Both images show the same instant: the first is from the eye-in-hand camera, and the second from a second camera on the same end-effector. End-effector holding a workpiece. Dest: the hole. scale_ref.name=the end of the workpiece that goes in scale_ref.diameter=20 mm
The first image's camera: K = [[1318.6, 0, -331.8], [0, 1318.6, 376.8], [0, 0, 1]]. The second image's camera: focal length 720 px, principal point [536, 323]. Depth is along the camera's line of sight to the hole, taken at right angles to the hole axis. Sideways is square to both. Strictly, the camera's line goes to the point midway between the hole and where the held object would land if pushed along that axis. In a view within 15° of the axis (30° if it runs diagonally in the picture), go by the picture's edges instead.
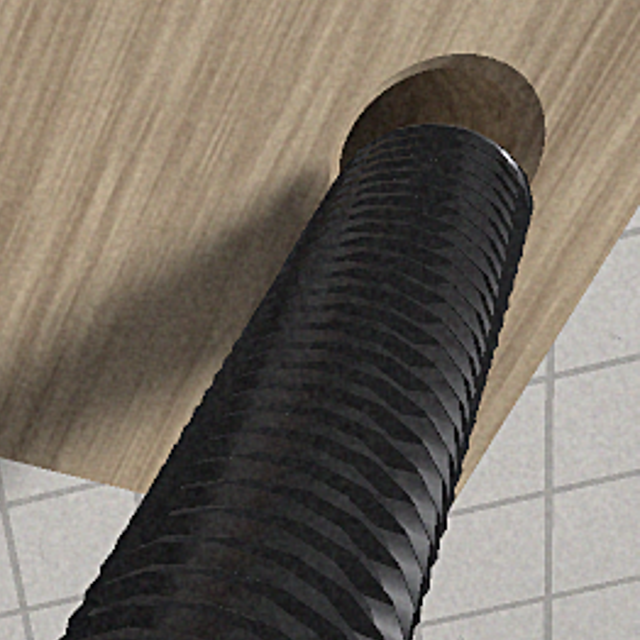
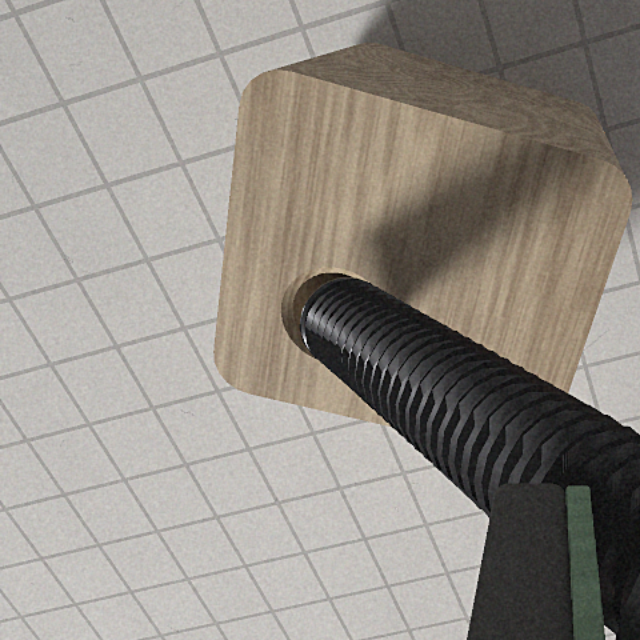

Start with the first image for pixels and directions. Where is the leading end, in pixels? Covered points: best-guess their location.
[428, 204]
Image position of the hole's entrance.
[436, 159]
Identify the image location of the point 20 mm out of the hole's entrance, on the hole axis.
[539, 214]
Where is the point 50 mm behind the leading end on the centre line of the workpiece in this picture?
[337, 412]
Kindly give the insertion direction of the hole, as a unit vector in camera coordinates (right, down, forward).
[0.00, -0.43, 0.90]
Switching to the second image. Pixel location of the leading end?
[343, 319]
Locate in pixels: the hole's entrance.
[334, 317]
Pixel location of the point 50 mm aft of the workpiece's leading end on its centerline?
[451, 397]
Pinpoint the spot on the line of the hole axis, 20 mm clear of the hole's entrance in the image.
[309, 357]
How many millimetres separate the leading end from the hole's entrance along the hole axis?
8 mm
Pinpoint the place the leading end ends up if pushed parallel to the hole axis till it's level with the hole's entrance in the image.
[352, 305]
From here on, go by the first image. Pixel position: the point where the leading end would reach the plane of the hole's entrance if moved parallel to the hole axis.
[393, 183]
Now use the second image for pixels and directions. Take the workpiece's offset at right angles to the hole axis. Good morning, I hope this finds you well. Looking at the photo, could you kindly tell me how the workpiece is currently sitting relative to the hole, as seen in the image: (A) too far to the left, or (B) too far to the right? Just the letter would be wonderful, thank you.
B
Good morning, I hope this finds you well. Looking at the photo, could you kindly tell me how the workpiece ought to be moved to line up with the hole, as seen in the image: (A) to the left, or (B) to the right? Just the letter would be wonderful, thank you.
A
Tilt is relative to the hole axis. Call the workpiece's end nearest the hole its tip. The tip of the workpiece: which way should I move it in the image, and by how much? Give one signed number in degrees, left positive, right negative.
-24°
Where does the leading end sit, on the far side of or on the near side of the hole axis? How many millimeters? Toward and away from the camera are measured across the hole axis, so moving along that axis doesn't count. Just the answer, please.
near side, 5 mm
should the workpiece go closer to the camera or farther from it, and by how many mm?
farther from the camera, 5 mm
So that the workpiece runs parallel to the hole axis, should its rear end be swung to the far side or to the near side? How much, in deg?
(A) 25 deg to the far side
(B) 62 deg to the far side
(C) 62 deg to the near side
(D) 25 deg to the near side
A
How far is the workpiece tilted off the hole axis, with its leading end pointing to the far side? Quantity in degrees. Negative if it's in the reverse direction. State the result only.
25
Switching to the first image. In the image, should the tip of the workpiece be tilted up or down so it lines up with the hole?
down
